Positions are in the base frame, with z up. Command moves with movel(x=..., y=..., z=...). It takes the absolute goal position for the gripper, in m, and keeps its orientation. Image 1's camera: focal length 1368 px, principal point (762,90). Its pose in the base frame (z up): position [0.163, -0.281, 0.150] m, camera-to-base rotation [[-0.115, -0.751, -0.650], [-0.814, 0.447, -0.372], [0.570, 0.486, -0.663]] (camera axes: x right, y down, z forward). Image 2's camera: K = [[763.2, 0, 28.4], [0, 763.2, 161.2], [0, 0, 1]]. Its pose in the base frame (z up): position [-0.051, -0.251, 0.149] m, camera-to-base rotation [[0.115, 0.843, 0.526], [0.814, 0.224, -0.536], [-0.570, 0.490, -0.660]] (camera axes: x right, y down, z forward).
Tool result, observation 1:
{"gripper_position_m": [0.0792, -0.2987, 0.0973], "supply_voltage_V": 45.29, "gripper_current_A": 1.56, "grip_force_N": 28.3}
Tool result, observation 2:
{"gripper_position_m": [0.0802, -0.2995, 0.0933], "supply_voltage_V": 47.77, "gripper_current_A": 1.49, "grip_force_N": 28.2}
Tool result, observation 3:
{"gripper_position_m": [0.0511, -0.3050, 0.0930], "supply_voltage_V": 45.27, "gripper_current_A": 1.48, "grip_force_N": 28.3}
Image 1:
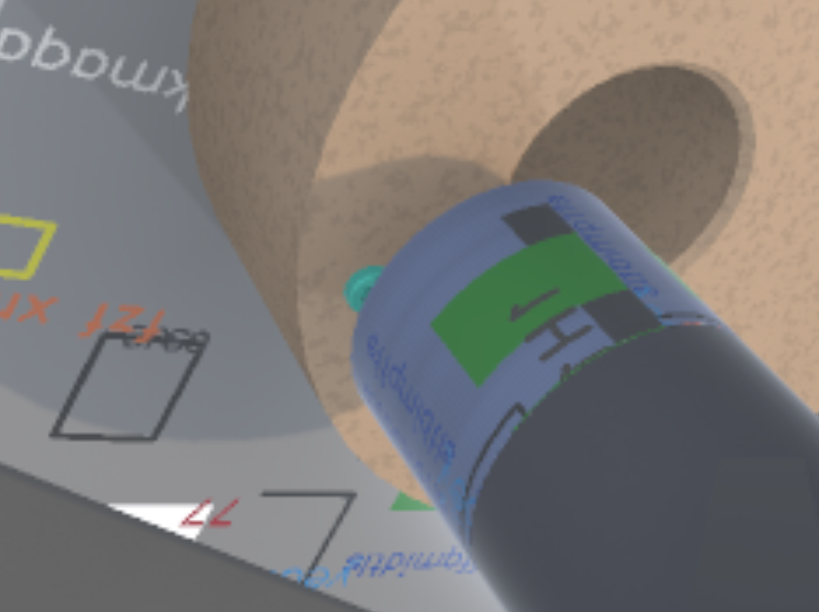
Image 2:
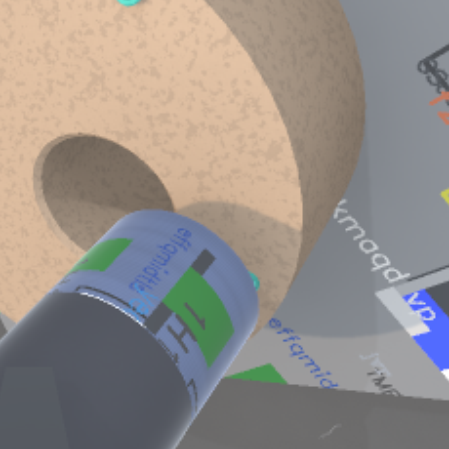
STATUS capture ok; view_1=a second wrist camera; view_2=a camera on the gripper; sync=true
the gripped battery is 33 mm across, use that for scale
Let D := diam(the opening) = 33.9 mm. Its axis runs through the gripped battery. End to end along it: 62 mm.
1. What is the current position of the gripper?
[0.0511, -0.3050, 0.0930]
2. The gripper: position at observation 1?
[0.0792, -0.2987, 0.0973]
